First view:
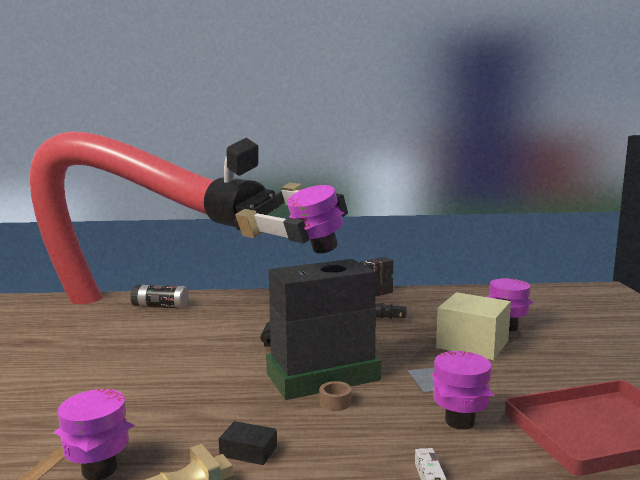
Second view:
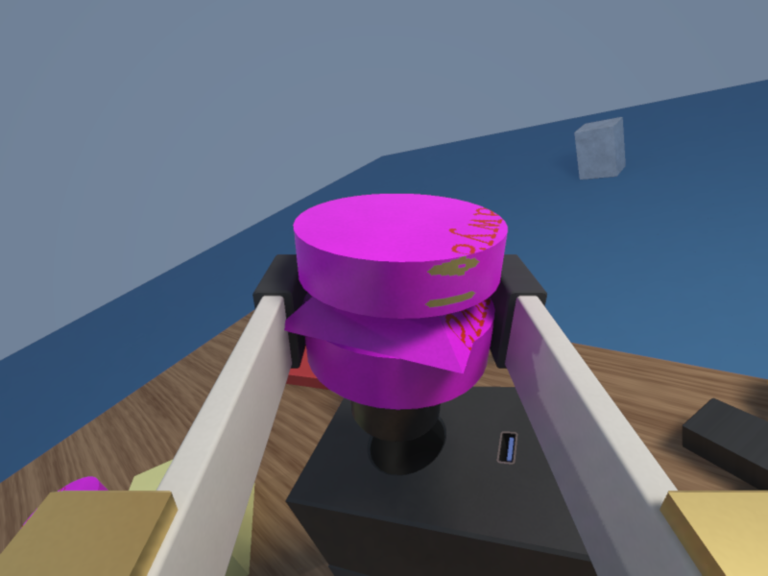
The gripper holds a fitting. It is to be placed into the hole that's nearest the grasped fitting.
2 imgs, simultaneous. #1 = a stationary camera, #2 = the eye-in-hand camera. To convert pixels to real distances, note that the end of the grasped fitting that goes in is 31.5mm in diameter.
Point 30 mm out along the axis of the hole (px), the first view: (333, 244)
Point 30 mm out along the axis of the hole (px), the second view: (382, 384)
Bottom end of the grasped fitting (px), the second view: (395, 408)
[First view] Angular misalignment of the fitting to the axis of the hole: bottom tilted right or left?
Right
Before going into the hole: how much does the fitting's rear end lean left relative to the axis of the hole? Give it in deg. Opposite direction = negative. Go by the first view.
14
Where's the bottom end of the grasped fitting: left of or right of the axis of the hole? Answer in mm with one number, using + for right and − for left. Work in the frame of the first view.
-9.3
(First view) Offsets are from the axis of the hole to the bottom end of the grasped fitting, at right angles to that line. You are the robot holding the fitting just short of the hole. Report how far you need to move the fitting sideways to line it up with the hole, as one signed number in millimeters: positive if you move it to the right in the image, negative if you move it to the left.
+9.3 mm
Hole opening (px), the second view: (406, 438)
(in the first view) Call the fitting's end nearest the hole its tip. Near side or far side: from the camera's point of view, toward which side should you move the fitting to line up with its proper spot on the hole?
Near side
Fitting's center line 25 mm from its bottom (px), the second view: (396, 351)
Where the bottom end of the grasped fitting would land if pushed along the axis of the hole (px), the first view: (325, 267)
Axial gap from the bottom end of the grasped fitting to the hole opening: 26.0 mm
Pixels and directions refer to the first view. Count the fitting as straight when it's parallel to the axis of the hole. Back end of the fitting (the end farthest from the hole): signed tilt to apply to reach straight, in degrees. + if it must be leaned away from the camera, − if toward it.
13°
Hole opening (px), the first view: (333, 268)
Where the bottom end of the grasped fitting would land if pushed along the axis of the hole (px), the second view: (415, 456)
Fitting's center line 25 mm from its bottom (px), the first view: (320, 229)
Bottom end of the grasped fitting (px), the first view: (325, 247)
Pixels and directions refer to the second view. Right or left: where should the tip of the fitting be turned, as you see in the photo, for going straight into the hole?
right
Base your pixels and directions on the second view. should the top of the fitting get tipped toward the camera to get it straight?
no
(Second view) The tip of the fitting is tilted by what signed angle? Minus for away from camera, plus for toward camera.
-5°
